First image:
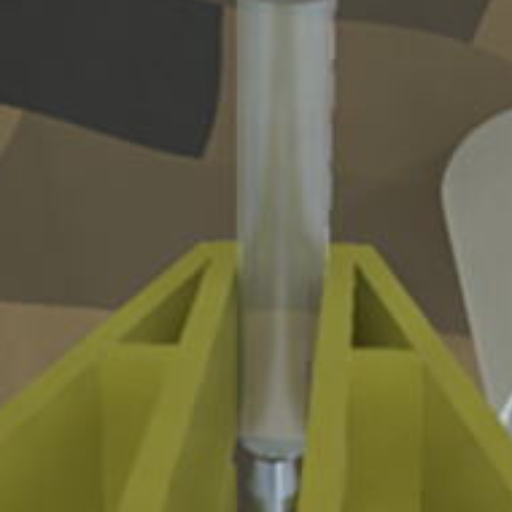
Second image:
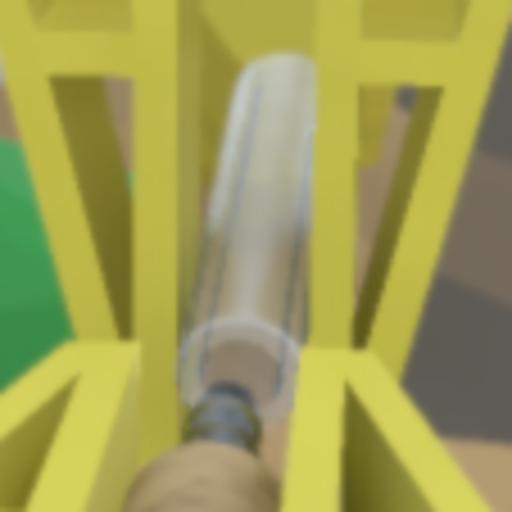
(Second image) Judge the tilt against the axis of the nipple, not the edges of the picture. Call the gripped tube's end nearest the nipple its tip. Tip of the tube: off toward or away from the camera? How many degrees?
Away, 7°

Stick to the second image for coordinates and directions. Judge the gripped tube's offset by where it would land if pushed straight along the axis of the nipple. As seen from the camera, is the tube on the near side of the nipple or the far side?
near

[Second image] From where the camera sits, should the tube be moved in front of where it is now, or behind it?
behind
